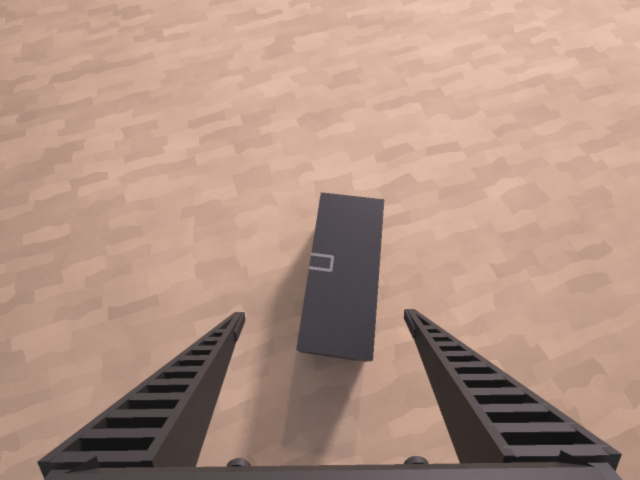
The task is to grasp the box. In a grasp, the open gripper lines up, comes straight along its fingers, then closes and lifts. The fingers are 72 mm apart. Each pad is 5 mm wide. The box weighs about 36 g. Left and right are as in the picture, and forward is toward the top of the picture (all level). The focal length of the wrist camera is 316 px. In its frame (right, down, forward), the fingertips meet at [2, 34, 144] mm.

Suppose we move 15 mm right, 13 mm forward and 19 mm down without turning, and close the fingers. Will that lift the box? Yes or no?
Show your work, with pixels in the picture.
Open fingertips: [284, 296] and [422, 294]
Their height above the table: 47 mm
Way in: clear.
Between the pads: nothing. They close 10 mm short of it.
Answer: No

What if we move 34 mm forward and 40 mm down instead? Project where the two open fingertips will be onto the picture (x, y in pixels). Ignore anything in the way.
[265, 269] and [383, 267]

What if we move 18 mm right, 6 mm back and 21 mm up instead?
[278, 324] and [465, 321]

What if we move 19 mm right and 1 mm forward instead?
[287, 313] and [445, 310]

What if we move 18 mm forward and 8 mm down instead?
[252, 282] and [396, 280]
